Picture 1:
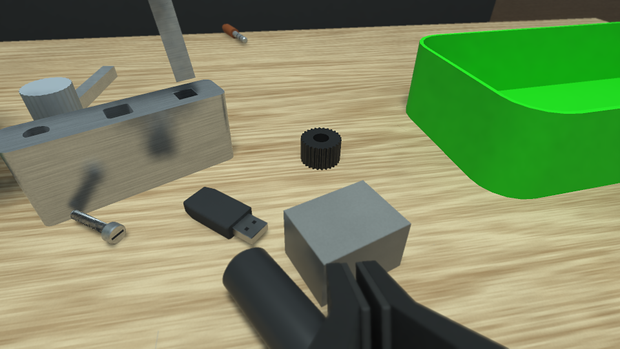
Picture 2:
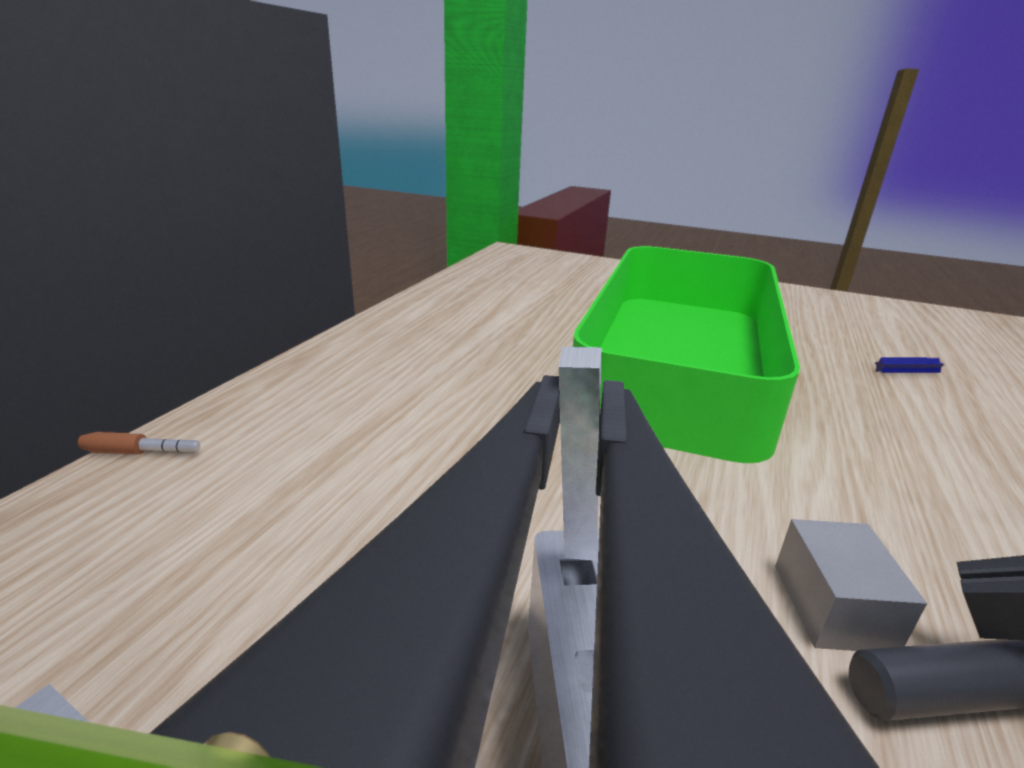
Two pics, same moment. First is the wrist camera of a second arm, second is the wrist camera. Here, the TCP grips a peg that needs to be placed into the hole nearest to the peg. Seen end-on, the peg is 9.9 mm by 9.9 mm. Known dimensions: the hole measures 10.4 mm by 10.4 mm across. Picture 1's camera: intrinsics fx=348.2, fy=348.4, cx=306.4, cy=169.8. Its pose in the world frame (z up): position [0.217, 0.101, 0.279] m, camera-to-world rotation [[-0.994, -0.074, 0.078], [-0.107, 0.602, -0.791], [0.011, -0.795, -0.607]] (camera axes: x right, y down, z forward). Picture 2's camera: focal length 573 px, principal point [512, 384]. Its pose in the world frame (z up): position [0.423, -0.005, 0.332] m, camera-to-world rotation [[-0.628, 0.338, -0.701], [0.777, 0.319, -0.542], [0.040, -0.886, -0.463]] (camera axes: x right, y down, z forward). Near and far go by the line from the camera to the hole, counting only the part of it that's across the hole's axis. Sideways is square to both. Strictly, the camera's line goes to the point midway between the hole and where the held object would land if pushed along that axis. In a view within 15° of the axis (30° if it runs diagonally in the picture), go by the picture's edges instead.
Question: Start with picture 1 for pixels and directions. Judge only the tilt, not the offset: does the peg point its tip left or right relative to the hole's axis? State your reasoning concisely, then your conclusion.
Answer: Tip at [185, 77]
30 mm back along its center line: [165, 17]
If it were straight, that would be at [172, 17]
The difference has a component of 7.1 px left
At about 2.18 px/mm, that's 7.1 / 2.18 = 3.3 mm
Its top leans asin(3.3 / 30) = 6° that way, so its tip points right
So: right
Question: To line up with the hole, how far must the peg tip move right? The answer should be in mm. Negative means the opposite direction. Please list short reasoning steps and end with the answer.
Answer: Tip at [185, 77], hole at [185, 93]
Gap along the axis ≈ 9.1 mm
Pushed straight in, it lands at [188, 93]
Its miss has a component of 2.9 px right
Scale that way ≈ 1.91 px/mm
Offset = 2.9 / 1.91 = 1.5 mm
So: -1.5
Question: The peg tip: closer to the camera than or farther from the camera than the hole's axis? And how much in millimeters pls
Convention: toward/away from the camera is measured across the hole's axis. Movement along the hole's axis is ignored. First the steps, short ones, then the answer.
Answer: Picture 1: tip at [185, 77], hole at [185, 93]
Picture 2: tip at [581, 546], hole at [578, 571]
Let g be the gap along the axis, d the offset away from picture 1's camera, and s the offset to the right in picture 1
s ≈ 1.5 mm
In picture 1 it looks 8.3 mm out along the axis: 0.92 g + 0.4 d = 8.3
In picture 2 it looks 0.0 mm across the axis (right is positive): -1.0 d + 0.03 s = 0.0
Solving: g = 9.0 mm, d = 0.0 mm
So: 0.0 mm
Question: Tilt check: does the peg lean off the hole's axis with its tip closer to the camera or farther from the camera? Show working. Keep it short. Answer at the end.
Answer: If it were straight, the peg would be seen about 69° from end-on
It's seen about 74° from end-on
Its top leans 74 - 69 = 5° farther from the camera, so its tip points closer to the camera
So: closer
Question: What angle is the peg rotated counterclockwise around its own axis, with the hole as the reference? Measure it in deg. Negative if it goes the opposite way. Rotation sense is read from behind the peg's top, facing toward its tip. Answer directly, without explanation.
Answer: -14
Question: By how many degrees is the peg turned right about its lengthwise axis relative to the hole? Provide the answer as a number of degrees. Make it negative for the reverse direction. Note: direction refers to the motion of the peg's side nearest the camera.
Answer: -14
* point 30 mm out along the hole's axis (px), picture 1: [173, 37]
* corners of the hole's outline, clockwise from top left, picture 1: [172, 92], [191, 88], [198, 94], [179, 99]
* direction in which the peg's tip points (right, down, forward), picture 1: [0.12, 0.82, 0.57]
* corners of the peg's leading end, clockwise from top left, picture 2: [567, 533], [598, 535], [596, 560], [564, 557]
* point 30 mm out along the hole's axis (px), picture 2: [588, 496]
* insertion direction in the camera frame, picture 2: [-0.04, 0.89, 0.46]
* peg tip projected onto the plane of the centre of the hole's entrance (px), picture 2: [578, 568]
